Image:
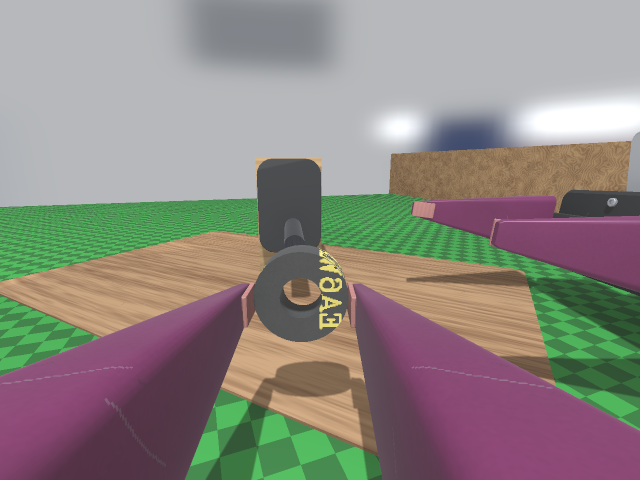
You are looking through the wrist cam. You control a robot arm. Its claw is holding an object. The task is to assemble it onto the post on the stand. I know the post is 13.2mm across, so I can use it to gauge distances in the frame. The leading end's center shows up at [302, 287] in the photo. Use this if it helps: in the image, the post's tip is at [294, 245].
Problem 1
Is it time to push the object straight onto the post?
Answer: No. Tilt the object's tail end 6 deg right and 2 deg toward the bottom of the picture, pivoting on its leading end. Shift the object 1.2 mm left and 5.1 mm toward the bottom of the picture. Then guide it straight on.
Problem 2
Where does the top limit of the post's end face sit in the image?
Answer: [294, 235]
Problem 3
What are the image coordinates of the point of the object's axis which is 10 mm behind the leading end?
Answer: [301, 296]
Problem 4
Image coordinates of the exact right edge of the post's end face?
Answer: [305, 245]
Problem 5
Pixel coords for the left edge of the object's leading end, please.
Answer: [259, 287]
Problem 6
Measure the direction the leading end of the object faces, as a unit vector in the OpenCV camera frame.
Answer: [0.00, -0.19, 0.98]
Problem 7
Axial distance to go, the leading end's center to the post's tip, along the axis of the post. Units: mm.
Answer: Can't tell exactly from nearly end-on: about 78 to 99 mm. A side view would settle it.
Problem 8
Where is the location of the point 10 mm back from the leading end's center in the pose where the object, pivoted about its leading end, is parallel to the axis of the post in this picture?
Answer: [304, 297]
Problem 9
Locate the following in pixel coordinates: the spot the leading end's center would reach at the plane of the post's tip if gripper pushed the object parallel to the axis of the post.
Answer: [296, 237]
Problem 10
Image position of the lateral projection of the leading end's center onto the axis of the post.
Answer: [299, 300]
